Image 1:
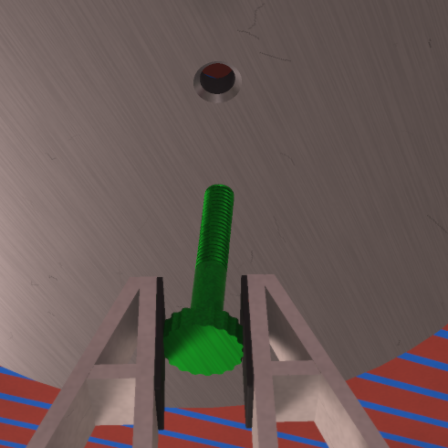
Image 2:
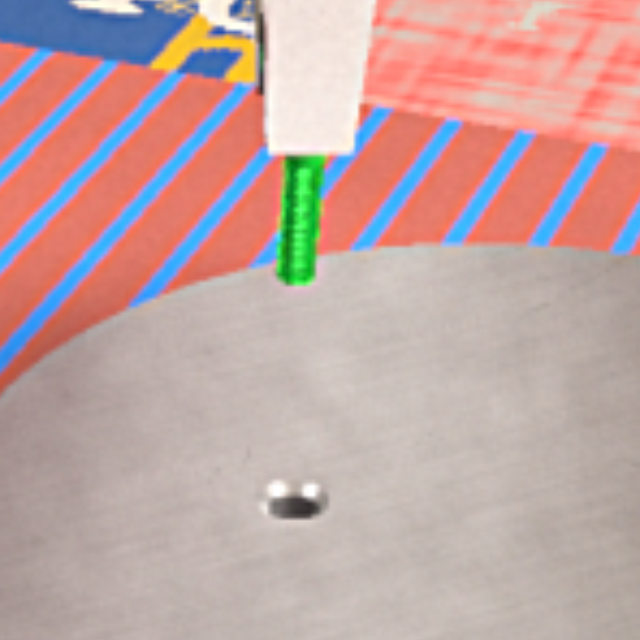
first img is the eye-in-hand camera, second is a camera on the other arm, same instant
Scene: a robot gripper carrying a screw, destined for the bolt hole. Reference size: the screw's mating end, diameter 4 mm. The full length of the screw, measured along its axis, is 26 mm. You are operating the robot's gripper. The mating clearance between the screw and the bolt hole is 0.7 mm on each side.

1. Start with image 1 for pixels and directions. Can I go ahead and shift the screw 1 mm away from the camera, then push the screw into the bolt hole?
Not yet. Tilt the screw's tail end 6° right, pivoting on its tip. Then make that move, and slide it straight in.
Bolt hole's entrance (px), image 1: [217, 82]
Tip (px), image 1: [219, 194]
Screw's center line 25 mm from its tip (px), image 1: [202, 346]
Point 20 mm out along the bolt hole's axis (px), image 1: [221, 169]
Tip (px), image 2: [295, 275]
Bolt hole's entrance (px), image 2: [293, 500]
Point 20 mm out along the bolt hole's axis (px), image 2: [298, 324]
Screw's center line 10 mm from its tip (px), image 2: [302, 188]
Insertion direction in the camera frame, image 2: [0.00, 0.90, 0.43]
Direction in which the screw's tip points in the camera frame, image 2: [-0.04, 0.85, 0.52]
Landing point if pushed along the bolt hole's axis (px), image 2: [288, 502]
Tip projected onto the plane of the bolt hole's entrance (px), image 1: [214, 79]

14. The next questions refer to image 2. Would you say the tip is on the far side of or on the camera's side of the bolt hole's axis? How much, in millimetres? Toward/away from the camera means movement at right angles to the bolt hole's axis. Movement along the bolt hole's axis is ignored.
0 mm

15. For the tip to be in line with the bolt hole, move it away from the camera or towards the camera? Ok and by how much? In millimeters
0 mm
